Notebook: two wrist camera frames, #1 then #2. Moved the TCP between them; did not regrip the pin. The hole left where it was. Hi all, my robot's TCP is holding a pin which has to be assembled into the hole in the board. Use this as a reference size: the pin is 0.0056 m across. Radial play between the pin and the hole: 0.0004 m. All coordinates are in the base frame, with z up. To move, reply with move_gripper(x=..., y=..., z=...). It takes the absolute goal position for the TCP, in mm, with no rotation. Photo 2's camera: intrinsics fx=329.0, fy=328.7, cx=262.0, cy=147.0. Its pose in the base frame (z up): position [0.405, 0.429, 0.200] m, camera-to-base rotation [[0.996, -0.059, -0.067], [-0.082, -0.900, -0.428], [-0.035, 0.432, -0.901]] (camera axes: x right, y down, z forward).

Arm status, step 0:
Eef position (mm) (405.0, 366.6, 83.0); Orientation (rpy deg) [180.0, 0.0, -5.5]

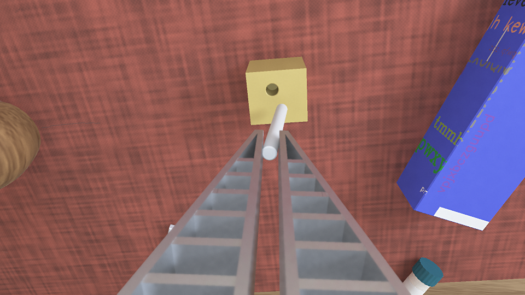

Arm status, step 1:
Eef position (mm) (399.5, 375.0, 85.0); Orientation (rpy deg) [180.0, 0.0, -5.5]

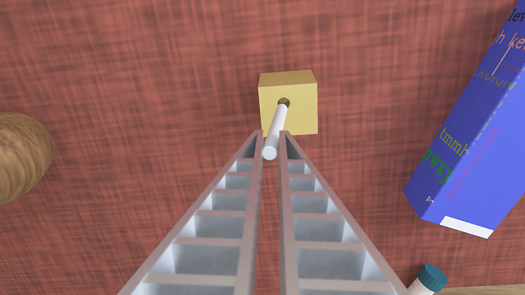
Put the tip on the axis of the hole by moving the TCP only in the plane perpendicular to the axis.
move_gripper(x=400.6, y=374.9, z=85.0)
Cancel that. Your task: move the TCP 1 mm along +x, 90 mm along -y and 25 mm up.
move_gripper(x=400.5, y=285.0, z=110.0)
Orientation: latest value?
[180.0, 0.0, -5.5]
